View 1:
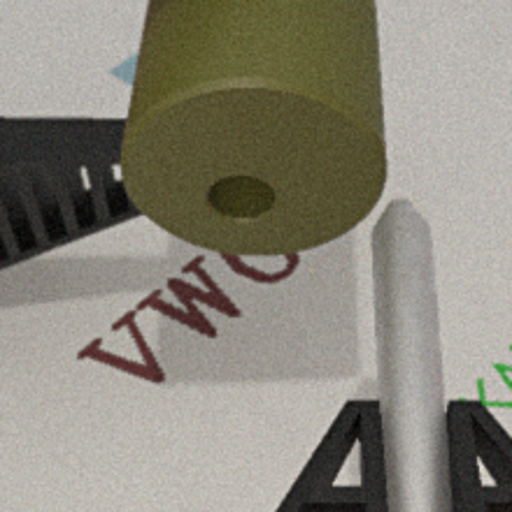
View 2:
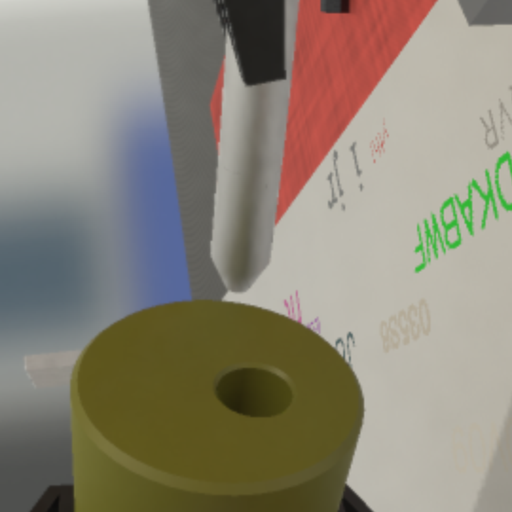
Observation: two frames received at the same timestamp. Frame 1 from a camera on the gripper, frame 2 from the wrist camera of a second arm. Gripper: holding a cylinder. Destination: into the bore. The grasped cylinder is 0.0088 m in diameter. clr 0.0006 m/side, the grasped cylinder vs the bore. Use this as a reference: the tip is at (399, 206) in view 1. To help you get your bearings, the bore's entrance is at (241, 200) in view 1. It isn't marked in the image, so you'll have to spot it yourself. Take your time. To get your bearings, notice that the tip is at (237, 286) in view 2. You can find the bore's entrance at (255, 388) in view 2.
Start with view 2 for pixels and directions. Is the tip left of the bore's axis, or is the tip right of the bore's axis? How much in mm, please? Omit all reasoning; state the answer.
Left, 4.3 mm

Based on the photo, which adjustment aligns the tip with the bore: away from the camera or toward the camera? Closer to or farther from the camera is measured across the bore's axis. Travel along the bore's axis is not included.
Toward
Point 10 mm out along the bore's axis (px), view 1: (238, 253)
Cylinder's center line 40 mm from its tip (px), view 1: (413, 449)
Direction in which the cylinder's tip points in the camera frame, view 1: [0.01, -0.84, 0.54]
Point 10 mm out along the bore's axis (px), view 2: (264, 325)
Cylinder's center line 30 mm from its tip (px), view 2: (256, 97)
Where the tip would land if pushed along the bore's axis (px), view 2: (237, 288)
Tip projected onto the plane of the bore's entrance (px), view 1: (399, 204)

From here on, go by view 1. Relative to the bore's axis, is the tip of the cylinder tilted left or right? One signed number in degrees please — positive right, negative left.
0

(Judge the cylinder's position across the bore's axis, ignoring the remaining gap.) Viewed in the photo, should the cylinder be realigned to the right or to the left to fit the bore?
Left
